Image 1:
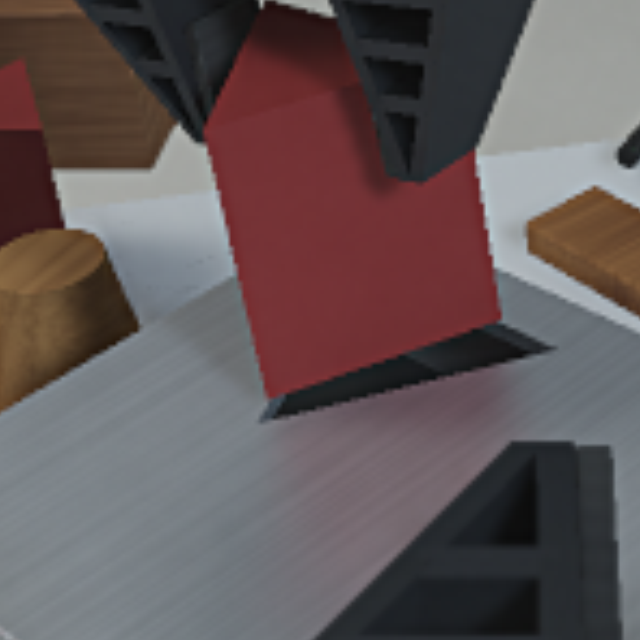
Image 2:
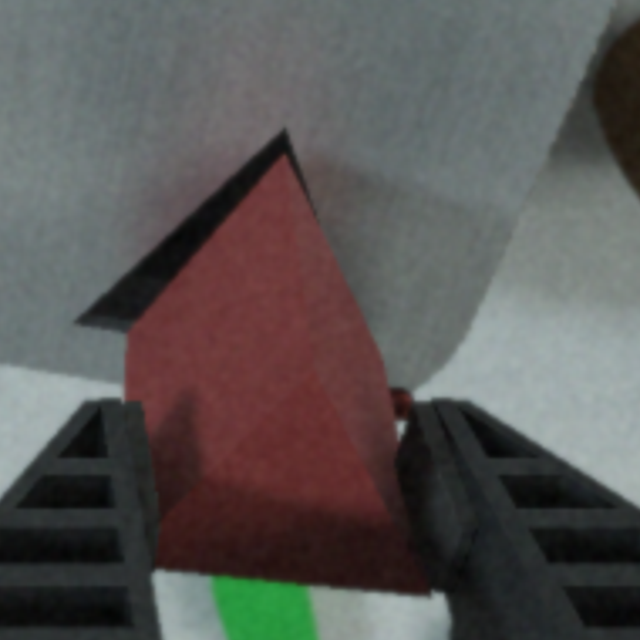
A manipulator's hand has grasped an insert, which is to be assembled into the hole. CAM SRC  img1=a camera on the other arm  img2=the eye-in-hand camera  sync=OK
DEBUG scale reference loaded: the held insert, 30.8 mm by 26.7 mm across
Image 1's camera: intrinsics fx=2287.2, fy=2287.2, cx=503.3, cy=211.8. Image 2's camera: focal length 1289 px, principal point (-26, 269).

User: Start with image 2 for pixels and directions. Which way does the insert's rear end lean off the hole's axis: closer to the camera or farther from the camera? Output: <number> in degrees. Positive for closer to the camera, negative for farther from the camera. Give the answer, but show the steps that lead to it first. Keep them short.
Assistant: If it were straight, the insert would be seen about 37° from end-on
It's seen about 35° from end-on
Its rear end leans 37 - 35 = 2° closer to the camera, so its leading end points farther from the camera
Answer: 2

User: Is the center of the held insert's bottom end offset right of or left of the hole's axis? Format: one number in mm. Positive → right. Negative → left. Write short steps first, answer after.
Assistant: Leading end at (262, 285), hole at (239, 281)
Gap along the axis ≈ 2.7 mm
Pushed straight in, it lands at (261, 271)
Its miss has a component of 22.5 px right
Scale that way ≈ 8.49 px/mm
Offset = 22.5 / 8.49 = 2.7 mm
Answer: 2.7

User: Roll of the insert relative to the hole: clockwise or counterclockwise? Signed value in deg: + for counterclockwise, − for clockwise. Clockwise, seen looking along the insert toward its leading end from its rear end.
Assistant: 6

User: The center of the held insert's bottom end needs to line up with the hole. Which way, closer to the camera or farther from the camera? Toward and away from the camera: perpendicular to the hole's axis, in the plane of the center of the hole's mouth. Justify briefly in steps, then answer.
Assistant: Image 2: leading end at (262, 285), hole at (239, 281)
Image 1: leading end at (363, 322), hole at (389, 338)
Let g be the gap along the axis, d the offset away from image 2's camera, and s the offset to the right in image 2
s ≈ 2.6 mm
In image 2 it looks 0.6 mm out along the axis: 0.6 g + 0.8 d - 0.01 s = 0.6
In image 1 it looks 2.5 mm out along the axis: 0.83 g + 0.46 d + 0.33 s = 2.5
Solving: g = 2.6 mm, d = -1.2 mm
Answer: farther

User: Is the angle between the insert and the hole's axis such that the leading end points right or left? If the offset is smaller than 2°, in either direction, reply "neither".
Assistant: neither

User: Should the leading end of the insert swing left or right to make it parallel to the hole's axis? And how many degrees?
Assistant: right, 1°

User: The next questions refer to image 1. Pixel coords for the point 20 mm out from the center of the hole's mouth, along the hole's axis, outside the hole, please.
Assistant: (367, 204)

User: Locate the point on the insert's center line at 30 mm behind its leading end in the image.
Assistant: (321, 118)

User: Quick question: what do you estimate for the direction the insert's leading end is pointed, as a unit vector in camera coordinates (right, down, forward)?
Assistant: [0.13, 0.83, 0.54]

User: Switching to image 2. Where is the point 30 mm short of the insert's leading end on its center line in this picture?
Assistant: (279, 457)

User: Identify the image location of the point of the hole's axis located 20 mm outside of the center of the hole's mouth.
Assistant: (245, 391)

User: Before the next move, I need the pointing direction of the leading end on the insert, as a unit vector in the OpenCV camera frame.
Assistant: [0.13, -0.56, 0.82]

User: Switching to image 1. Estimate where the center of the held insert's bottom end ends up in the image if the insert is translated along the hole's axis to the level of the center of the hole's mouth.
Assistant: (366, 340)
